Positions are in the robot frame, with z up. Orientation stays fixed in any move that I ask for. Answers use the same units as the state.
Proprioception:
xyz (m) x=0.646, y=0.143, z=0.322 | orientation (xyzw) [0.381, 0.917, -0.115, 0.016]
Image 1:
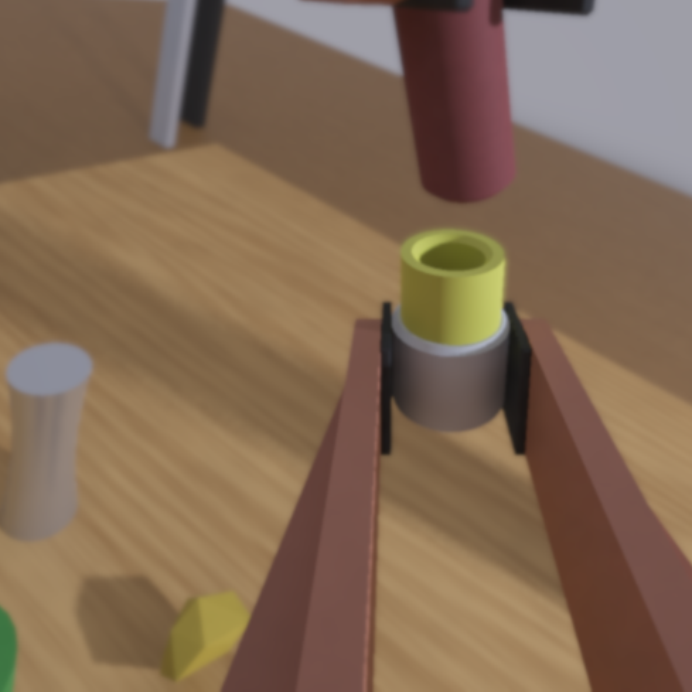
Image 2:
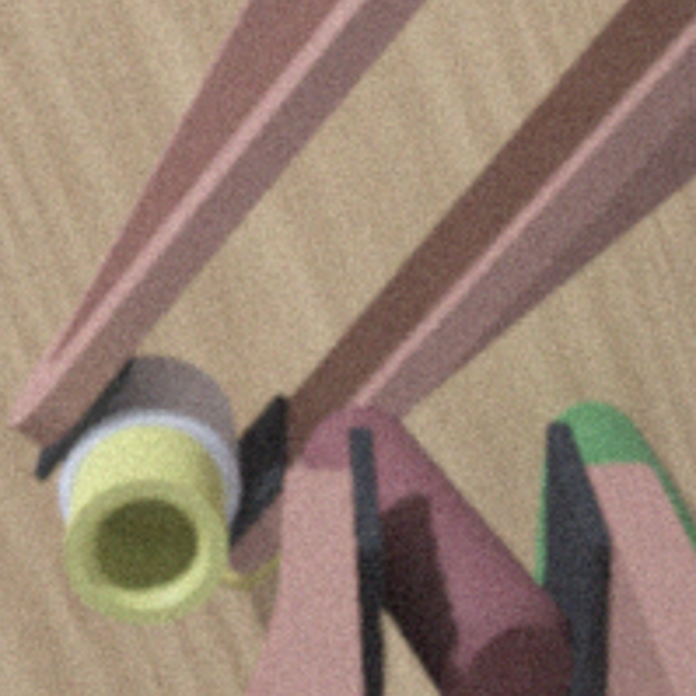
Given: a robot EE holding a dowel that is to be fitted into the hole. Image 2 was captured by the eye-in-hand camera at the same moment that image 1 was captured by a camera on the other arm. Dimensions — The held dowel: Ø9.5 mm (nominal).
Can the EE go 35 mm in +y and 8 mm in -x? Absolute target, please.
x=0.638, y=0.178, z=0.322
